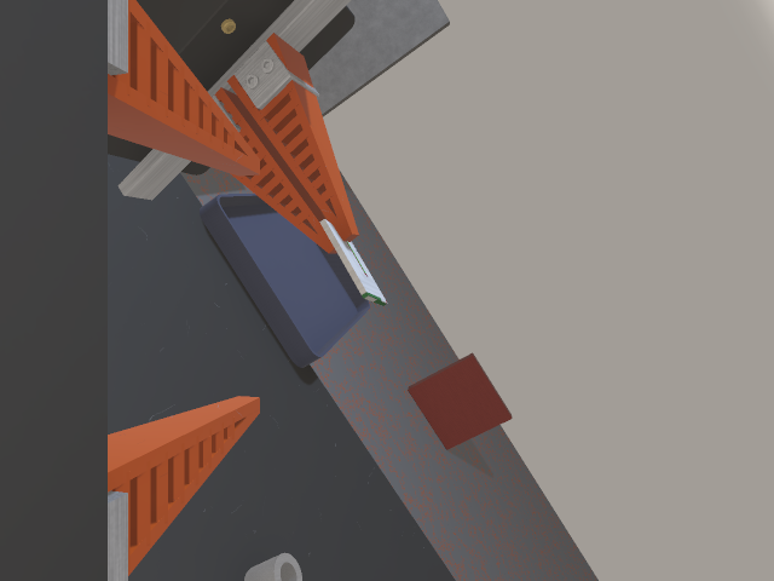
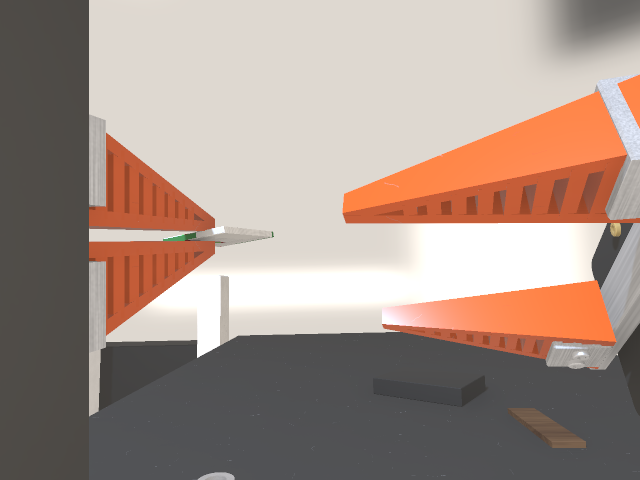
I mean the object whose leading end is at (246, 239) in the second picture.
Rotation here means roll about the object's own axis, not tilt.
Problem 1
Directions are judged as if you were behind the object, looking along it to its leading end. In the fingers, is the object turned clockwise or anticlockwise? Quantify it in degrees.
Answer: Anticlockwise, 9.2°

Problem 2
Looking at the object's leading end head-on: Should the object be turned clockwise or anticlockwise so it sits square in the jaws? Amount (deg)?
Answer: Anticlockwise, 9.2°

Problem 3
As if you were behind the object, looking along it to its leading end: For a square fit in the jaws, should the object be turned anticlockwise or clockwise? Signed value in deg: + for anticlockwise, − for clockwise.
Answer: -9.2
